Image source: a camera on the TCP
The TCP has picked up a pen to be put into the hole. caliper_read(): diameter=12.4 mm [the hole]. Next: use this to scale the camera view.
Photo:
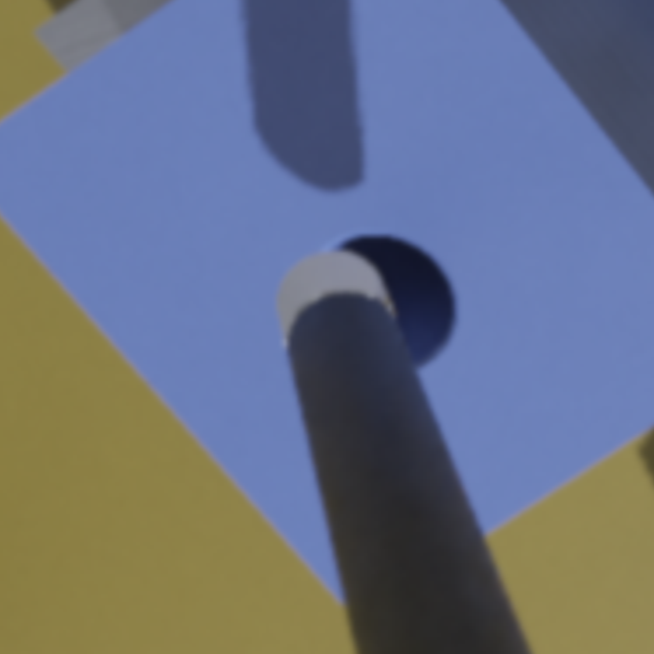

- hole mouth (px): (379, 303)
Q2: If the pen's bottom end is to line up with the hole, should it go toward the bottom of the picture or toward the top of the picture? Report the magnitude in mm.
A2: 4 mm down
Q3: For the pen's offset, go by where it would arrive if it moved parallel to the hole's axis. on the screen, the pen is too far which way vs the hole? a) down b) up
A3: b
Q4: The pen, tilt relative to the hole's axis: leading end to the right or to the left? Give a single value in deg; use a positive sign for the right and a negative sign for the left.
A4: -24.5
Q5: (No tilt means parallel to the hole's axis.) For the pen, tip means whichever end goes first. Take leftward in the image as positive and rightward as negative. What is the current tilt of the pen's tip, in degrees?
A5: 24.5°
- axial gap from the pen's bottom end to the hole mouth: 8 mm
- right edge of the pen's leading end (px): (369, 292)
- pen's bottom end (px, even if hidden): (329, 296)
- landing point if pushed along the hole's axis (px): (364, 260)
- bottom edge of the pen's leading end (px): (333, 332)
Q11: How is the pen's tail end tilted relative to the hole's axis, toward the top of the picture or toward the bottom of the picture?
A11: up
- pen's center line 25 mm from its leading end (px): (356, 383)
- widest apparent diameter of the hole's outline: 149 px
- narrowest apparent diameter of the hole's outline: 131 px
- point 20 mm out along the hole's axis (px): (290, 403)
